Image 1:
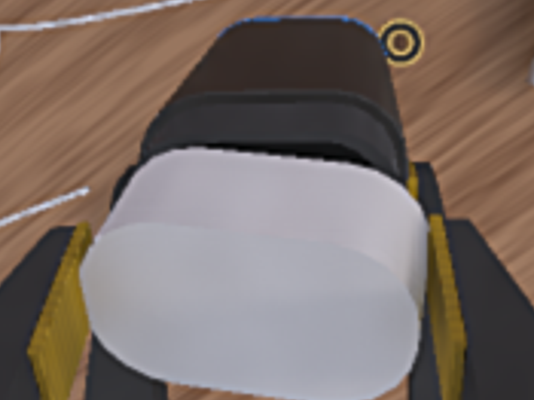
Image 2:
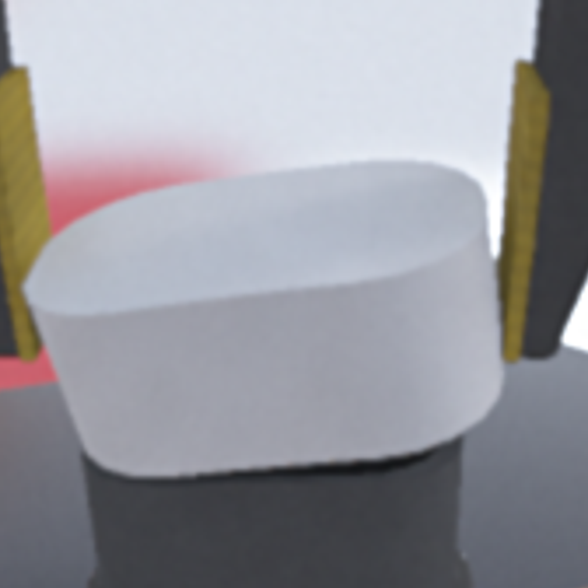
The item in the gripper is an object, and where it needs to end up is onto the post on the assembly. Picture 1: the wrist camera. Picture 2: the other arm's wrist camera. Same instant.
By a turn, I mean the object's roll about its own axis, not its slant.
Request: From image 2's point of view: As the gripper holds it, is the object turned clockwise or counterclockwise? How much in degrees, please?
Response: 3° clockwise
